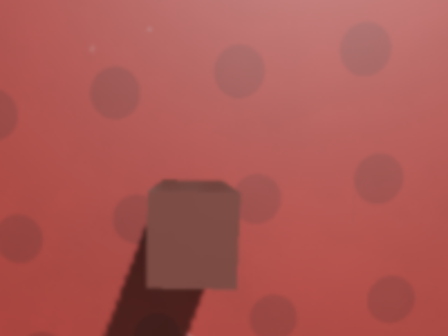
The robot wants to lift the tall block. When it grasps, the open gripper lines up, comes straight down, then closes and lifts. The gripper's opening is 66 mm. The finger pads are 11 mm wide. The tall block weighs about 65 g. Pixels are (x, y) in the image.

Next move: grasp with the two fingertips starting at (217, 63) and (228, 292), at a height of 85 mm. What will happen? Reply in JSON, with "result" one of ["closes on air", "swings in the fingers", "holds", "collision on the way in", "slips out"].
{"result": "holds"}
